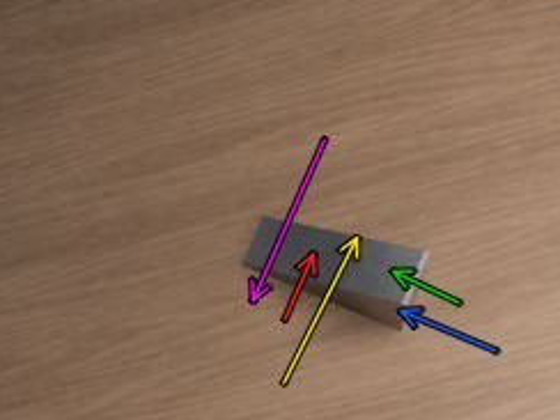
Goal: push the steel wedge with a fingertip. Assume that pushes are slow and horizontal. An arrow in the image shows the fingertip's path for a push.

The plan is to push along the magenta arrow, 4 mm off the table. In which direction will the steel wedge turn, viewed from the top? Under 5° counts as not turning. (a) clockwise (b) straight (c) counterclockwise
c
